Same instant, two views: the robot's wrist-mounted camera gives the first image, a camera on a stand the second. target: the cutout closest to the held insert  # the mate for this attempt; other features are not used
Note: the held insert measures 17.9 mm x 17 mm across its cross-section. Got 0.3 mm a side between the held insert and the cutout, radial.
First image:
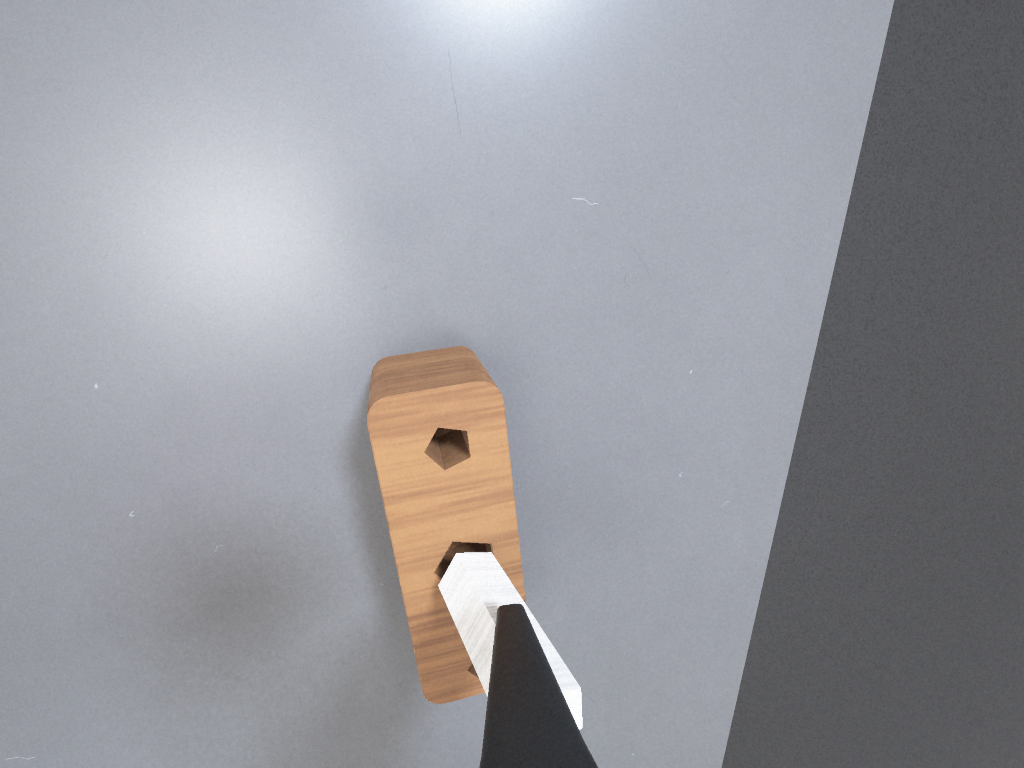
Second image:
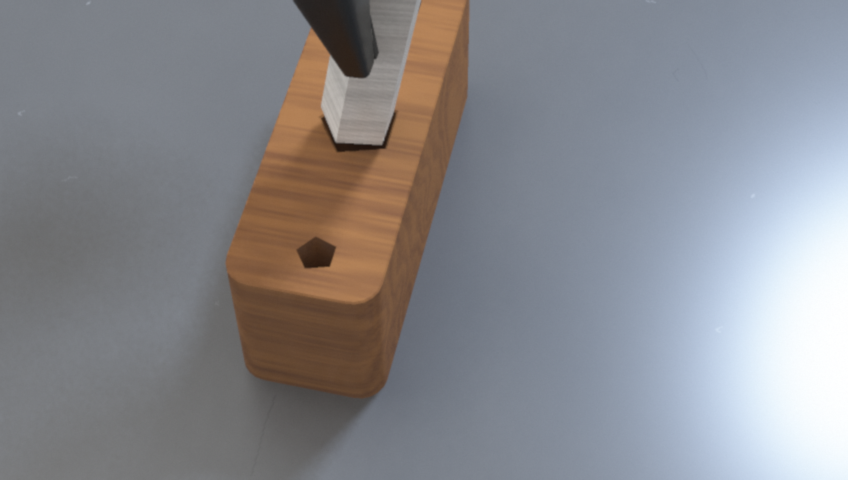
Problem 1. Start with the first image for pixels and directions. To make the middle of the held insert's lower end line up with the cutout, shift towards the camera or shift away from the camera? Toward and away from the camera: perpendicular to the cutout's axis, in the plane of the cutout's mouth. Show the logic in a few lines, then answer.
The first image: leading end at [468, 575], cutout at [467, 566]
The second image: leading end at [357, 118], cutout at [359, 124]
Let g be the gap along the axis, d the offset away from the first image's camera, and s the offset to the right in the first image
s ≈ 0.0 mm
In the first image it looks 2.6 mm out along the axis: 0.61 g + 0.79 d = 2.6
In the second image it looks 1.4 mm out along the axis: 0.64 g - 0.75 d - 0.18 s = 1.4
Solving: g = 3.2 mm, d = 0.8 mm
Answer: Towards

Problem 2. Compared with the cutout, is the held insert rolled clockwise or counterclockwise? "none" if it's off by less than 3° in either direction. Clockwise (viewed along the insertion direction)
none

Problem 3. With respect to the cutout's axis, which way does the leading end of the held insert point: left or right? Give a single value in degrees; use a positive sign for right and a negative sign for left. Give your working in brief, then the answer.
Leading end at [468, 575]
10 mm back along its center line: [480, 596]
If it were straight, that would be at [474, 598]
The difference has a component of 6.4 px right
At about 3.65 px/mm, that's 6.4 / 3.65 = 1.8 mm
Its back end leans asin(1.8 / 10) = 10° that way, so its leading end points left
Answer: -10
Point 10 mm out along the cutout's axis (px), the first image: [472, 588]
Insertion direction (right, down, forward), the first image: [-0.22, -0.30, 0.93]
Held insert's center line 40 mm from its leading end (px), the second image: [381, 7]
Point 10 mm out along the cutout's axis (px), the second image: [357, 97]
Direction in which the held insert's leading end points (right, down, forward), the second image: [-0.17, 0.54, 0.82]
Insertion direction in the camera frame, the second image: [0.01, 0.58, 0.81]
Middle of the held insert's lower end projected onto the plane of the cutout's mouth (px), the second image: [358, 126]
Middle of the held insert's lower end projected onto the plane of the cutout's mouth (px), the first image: [467, 568]
